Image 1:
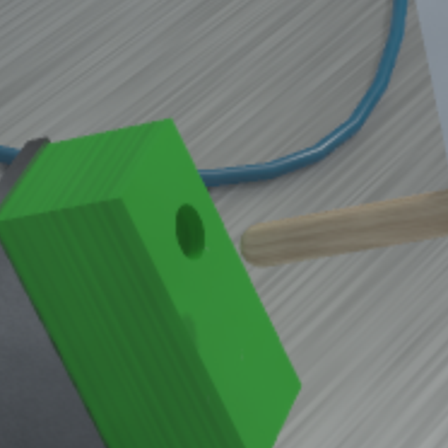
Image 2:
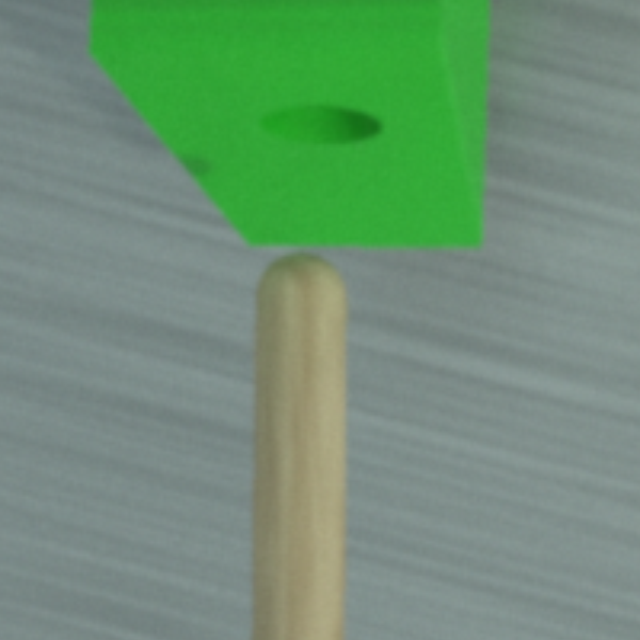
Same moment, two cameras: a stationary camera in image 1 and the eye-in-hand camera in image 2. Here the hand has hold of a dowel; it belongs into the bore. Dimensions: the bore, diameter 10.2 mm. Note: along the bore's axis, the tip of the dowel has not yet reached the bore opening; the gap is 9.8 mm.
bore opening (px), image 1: (190, 232)
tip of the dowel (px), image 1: (242, 248)
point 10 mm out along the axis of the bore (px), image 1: (238, 223)
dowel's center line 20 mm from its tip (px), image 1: (343, 231)
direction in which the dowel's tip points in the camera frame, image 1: [-0.84, 0.25, 0.48]
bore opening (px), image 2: (321, 125)
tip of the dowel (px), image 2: (301, 253)
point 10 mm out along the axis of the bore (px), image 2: (316, 245)
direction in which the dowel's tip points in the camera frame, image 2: [0.01, -1.00, 0.07]
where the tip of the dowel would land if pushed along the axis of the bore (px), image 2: (306, 140)
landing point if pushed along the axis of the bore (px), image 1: (195, 257)

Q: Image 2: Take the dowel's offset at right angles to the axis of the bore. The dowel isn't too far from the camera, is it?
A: Yes, it is.

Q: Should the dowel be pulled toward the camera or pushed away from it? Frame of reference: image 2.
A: pulled

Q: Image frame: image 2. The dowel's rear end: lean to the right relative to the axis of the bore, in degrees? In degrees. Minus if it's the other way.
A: 2

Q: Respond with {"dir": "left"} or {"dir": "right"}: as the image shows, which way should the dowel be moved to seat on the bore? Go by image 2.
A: {"dir": "right"}

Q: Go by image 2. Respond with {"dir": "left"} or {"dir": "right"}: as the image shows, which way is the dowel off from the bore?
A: {"dir": "left"}

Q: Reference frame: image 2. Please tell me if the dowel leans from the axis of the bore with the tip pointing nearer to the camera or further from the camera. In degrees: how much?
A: nearer, 1°
